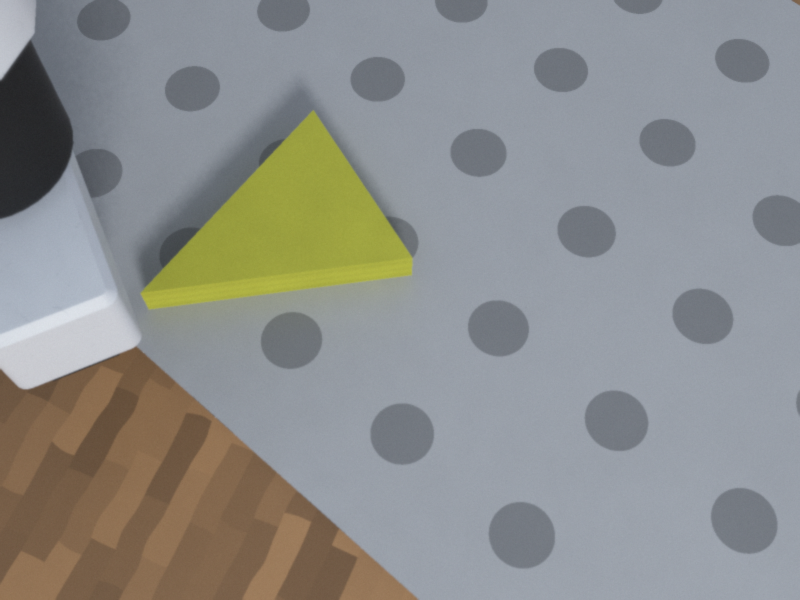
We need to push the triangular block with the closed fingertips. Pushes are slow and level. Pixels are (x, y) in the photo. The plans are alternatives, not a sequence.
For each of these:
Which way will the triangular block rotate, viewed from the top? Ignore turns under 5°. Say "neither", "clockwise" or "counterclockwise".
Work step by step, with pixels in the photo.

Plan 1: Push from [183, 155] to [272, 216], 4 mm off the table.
Center of mass: [291, 226]
The line of the push goes through the center of mass.
That leaves almost no lever to turn it.
Answer: neither

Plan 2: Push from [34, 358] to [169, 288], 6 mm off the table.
Center of mass: [291, 226]
Looking along the push, its line passes 1 mm left of the center of mass.
That leaves almost no lever to turn it.
Answer: neither

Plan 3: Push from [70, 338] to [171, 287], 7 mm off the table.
Center of mass: [291, 226]
The line of the push goes through the center of mass.
That leaves almost no lever to turn it.
Answer: neither
